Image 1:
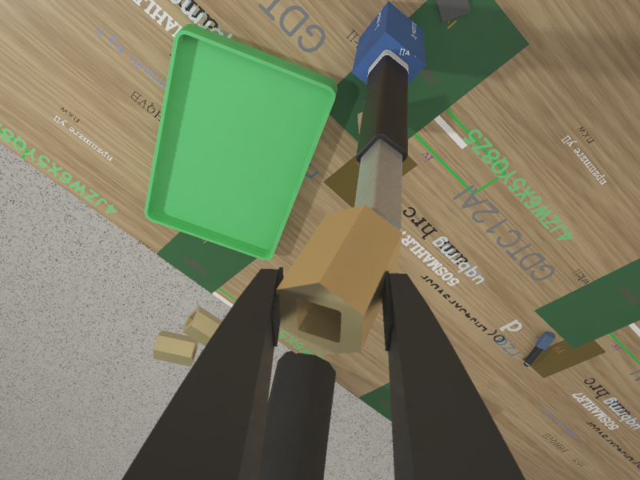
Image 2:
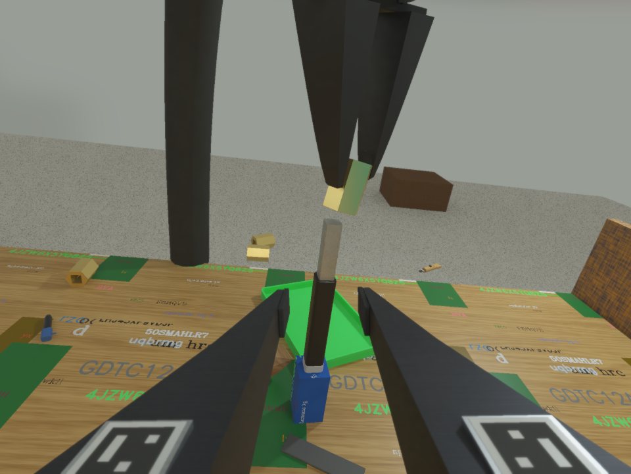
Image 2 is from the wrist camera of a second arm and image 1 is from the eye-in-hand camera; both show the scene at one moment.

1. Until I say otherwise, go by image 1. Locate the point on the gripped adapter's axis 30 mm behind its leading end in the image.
(329, 301)

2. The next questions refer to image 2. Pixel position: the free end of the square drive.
(333, 221)

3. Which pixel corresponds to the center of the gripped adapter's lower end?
(340, 210)

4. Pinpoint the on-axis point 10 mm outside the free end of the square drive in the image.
(334, 209)

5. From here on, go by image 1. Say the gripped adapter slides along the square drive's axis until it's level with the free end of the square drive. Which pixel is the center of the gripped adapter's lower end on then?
(364, 223)

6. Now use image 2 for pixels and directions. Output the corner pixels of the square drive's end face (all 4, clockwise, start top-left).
(323, 218), (339, 219), (342, 225), (326, 224)

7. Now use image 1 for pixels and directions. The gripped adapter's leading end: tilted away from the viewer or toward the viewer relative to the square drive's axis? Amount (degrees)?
toward, 1°

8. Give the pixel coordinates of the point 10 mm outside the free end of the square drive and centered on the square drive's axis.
(374, 246)

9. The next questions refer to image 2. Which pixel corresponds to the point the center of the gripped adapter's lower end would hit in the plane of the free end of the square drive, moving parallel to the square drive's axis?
(338, 221)

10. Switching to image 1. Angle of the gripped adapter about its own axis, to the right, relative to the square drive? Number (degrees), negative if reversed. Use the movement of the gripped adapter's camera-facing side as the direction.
-36

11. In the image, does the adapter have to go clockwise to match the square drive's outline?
Yes.

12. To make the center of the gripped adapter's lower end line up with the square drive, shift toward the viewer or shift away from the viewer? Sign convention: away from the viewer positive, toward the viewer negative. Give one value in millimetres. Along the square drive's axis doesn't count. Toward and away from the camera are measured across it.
2

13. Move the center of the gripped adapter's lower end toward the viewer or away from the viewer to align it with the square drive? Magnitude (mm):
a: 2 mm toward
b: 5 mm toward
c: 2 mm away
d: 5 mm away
c

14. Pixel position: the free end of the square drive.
(376, 228)

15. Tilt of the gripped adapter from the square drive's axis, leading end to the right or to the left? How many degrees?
right, 15°

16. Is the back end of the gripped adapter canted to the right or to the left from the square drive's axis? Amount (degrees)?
left, 15°

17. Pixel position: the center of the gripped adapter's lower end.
(362, 240)

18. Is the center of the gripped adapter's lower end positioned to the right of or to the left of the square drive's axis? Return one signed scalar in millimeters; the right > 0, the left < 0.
-4

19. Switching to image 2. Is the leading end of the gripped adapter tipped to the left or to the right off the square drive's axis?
left

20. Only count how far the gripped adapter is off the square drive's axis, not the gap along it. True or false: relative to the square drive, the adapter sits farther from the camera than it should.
True

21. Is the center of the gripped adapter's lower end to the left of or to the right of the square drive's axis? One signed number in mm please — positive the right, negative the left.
4
